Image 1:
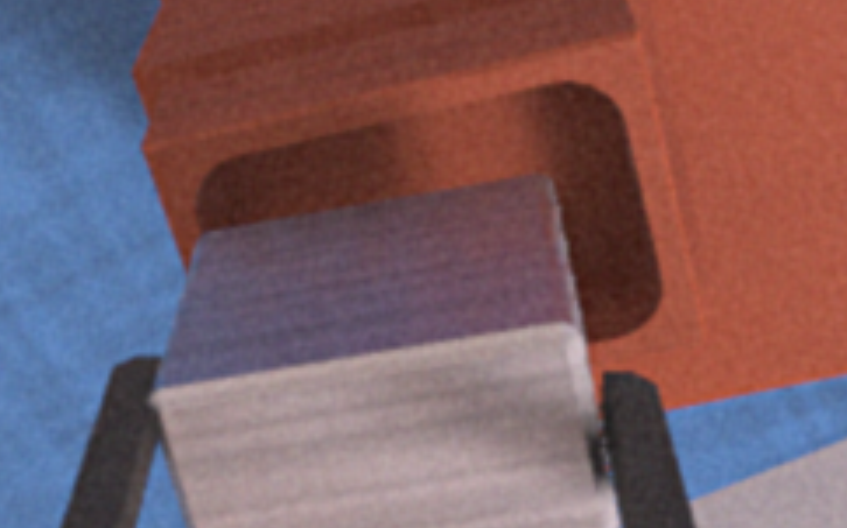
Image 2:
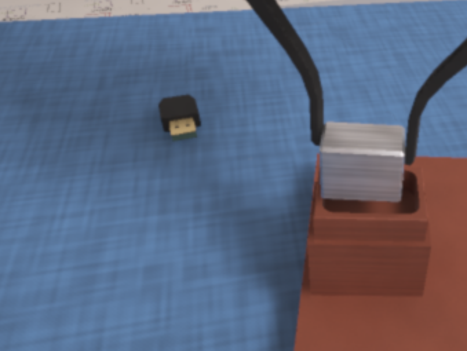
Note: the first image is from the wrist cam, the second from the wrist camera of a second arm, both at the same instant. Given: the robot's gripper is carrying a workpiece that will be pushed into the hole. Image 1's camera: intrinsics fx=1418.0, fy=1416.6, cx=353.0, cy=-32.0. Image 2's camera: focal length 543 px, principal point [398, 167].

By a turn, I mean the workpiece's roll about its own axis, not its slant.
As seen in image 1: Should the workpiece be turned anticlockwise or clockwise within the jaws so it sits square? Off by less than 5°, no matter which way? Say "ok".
Clockwise
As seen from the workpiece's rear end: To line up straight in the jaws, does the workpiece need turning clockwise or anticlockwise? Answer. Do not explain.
Clockwise
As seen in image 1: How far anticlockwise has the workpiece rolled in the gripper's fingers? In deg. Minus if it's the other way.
+13.6
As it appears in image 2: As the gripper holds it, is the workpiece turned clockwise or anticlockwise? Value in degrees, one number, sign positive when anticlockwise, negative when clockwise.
+13.6
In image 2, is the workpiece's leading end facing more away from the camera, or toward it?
Away
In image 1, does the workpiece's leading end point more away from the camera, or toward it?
Away
